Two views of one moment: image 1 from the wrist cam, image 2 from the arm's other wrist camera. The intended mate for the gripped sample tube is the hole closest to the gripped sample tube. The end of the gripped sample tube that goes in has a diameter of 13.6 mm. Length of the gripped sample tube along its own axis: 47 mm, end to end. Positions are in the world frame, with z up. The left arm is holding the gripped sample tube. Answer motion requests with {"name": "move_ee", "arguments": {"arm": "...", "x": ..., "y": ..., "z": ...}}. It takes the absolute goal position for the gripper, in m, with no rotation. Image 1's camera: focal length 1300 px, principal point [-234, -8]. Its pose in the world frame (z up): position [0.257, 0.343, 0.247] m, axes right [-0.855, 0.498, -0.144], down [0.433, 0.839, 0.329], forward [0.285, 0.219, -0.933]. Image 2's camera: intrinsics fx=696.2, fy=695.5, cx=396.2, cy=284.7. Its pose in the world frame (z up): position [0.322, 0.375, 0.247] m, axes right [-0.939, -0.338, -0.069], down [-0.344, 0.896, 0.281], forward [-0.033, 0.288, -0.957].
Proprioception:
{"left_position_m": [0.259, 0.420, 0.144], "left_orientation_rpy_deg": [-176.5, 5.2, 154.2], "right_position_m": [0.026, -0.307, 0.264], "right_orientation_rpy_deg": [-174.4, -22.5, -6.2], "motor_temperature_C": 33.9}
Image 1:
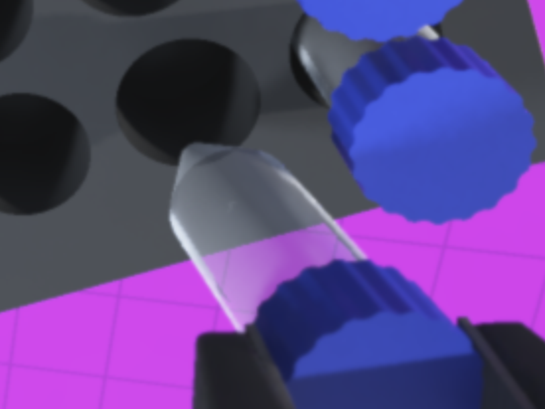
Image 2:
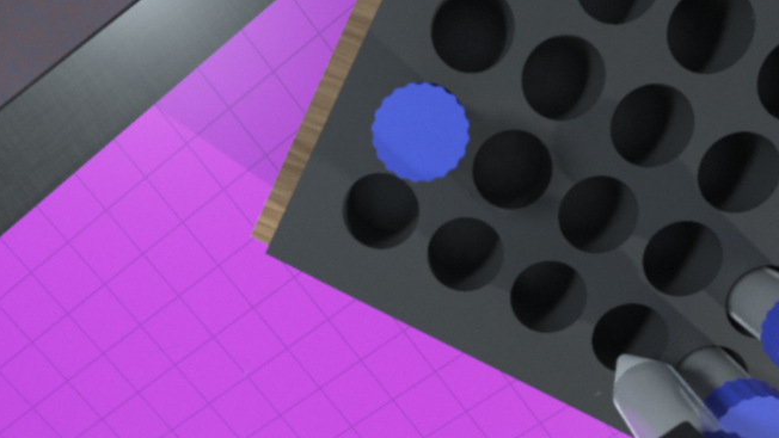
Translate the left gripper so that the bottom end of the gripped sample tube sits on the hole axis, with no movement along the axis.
{"name": "move_ee", "arguments": {"arm": "left", "x": 0.257, "y": 0.417, "z": 0.144}}
